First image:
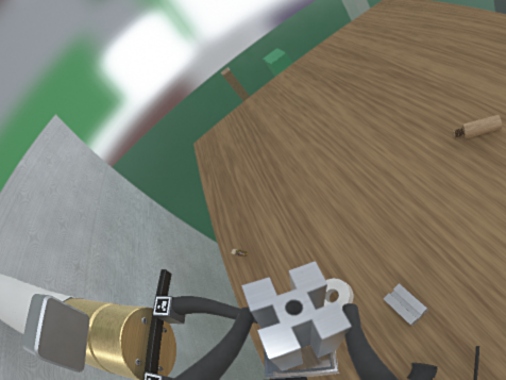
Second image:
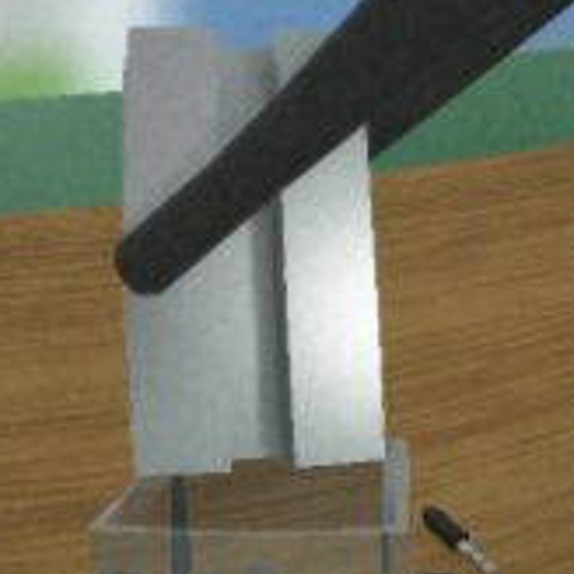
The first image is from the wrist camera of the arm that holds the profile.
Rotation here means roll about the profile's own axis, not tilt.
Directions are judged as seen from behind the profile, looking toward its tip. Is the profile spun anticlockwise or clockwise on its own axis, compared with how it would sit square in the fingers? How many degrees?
Anticlockwise, 23 degrees

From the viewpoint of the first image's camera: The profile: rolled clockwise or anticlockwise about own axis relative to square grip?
Anticlockwise

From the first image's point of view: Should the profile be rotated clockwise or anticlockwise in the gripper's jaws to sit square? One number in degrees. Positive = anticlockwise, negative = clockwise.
-23
